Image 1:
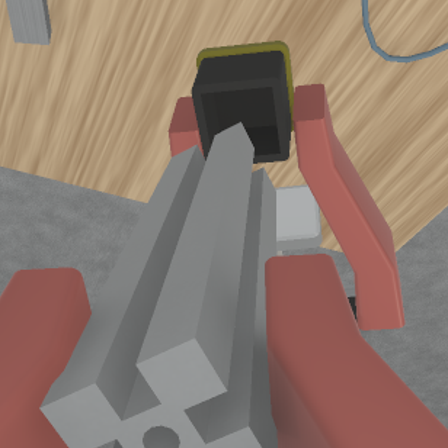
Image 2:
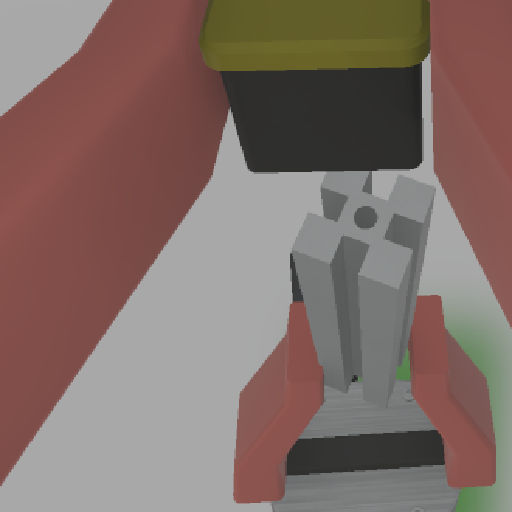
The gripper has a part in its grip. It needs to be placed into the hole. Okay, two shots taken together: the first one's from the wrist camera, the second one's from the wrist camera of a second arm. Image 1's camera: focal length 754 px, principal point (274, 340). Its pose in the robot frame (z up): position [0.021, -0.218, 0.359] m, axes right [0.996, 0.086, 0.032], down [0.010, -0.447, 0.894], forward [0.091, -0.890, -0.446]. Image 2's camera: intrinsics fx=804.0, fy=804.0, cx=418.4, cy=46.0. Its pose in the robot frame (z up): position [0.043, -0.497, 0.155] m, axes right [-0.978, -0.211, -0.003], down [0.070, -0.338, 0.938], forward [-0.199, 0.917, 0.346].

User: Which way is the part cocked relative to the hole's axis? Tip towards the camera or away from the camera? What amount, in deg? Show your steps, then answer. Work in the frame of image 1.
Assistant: If it were straight, the part would be seen about 29° from end-on
It's seen about 15° from end-on
Its rear end leans 29 - 15 = 14° towards the camera, so its tip points away from the camera
=> away, 14°

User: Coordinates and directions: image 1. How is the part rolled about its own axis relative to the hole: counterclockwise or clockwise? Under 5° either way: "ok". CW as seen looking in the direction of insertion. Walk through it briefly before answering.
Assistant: Across its tip, its midline runs from (190, 191) to (259, 157)
Matched to the hole, that would run from (186, 179) to (263, 170)
So it's rolled about 20° counterclockwise
=> counterclockwise

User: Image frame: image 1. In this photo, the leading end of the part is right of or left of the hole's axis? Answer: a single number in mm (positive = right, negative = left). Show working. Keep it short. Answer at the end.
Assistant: Tip at (224, 174), hole at (241, 124)
Gap along the axis ≈ 30.1 mm
Pushed straight in, it lands at (235, 124)
Its miss has a component of 6.1 px left
Scale that way ≈ 3.49 px/mm
Offset = 6.1 / 3.49 = 1.7 mm
=> -1.7

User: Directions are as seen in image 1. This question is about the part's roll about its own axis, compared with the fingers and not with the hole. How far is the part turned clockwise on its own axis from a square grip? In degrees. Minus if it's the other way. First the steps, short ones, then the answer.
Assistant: Across its tip, its midline runs from (190, 191) to (259, 157)
Square in the fingers, that would run from (186, 176) to (263, 172)
So it's rolled about 23° counterclockwise
=> -23
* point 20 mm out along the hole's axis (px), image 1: (235, 156)
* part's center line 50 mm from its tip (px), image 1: (209, 238)
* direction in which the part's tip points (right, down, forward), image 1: [0.00, -0.45, 0.89]
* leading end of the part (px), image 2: (365, 217)
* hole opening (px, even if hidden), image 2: (339, 105)
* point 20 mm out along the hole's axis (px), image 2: (350, 184)
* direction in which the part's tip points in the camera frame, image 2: [0.05, -0.55, -0.84]
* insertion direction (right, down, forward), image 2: [-0.03, -0.73, -0.69]
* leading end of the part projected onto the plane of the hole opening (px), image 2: (351, 104)
